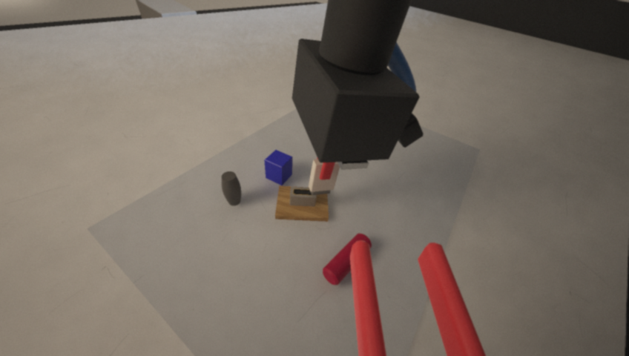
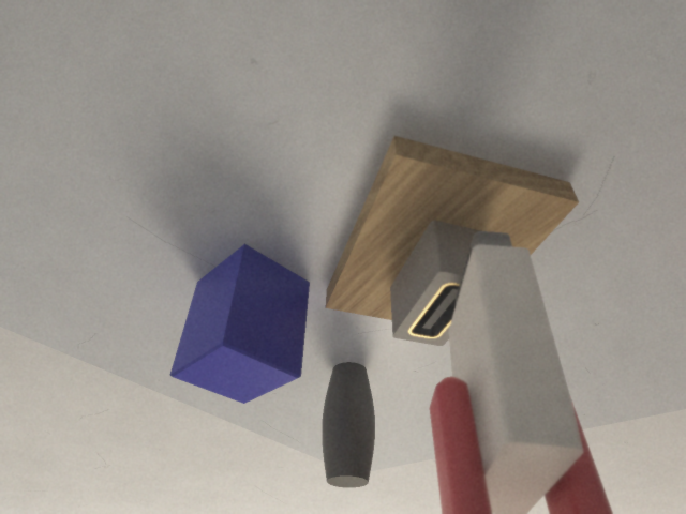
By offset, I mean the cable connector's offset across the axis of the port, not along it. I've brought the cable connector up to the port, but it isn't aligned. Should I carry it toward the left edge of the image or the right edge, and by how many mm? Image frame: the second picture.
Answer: The left edge, 10 mm
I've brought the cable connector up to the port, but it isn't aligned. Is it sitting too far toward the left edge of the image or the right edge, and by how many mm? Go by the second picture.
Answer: The right edge, 10 mm
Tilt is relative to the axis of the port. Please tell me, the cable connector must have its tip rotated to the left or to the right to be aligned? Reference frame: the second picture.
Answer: To the left.
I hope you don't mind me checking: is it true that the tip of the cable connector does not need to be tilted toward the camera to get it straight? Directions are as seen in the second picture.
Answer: No
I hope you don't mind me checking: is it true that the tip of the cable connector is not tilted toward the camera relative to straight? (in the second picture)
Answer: Yes
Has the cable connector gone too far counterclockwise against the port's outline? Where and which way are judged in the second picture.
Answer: Yes
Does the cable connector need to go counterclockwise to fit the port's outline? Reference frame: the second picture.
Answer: No
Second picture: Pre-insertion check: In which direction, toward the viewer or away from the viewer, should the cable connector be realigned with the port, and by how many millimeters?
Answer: Away from the viewer, 16 mm
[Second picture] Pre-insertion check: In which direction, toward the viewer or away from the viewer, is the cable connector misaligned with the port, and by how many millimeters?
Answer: Toward the viewer, 16 mm
